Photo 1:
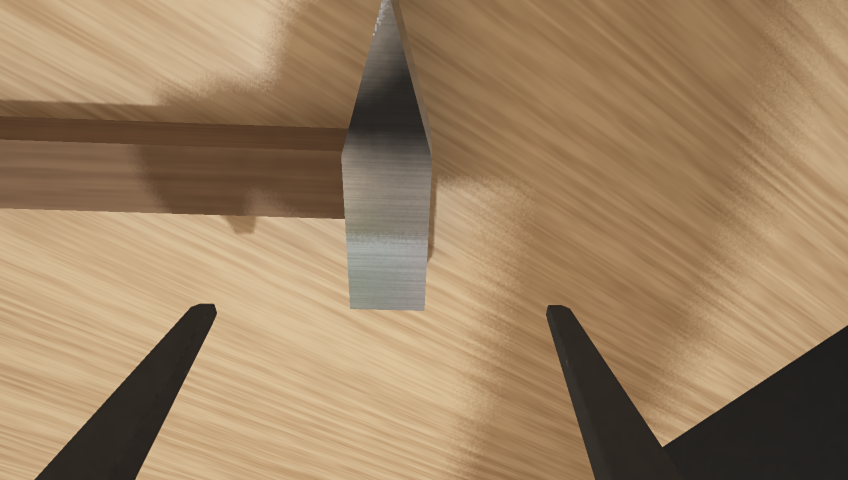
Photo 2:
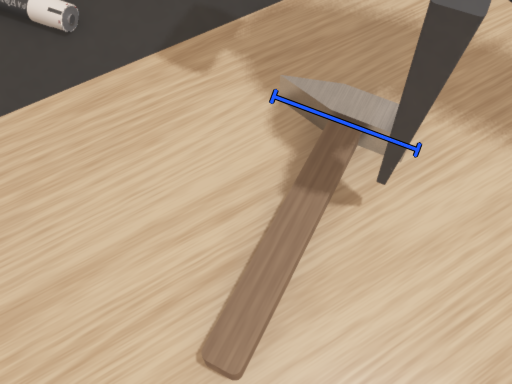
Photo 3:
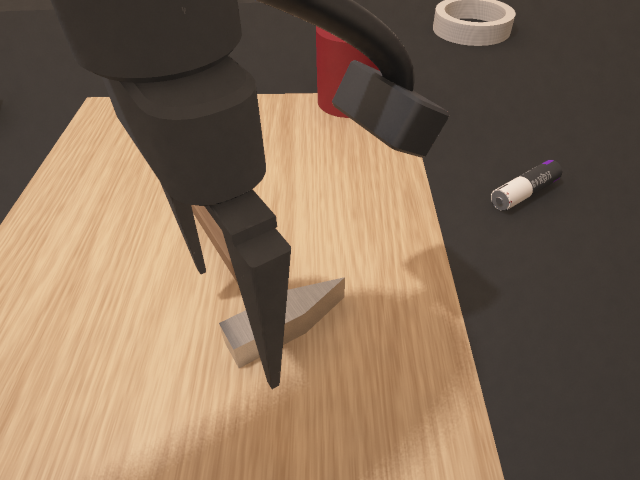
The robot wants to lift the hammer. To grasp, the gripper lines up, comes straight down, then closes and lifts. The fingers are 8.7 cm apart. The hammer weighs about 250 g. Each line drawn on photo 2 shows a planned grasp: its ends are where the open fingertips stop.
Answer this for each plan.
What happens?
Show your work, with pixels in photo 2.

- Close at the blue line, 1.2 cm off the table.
Open fingertips: [273, 96] and [417, 149]
Way in: clear.
The fingers overlap it by 0.9 cm from their tips.
Width at the pads: 4.5 cm
Once gripped, the pads press on it about 10° from head-on.
Weight: about 250 g
Center of mass: [350, 127], 0.1 cm horizontally from the middle of where it's gripped
The pads can hold that.
Answer: It's held firmly, and lifts cleanly.
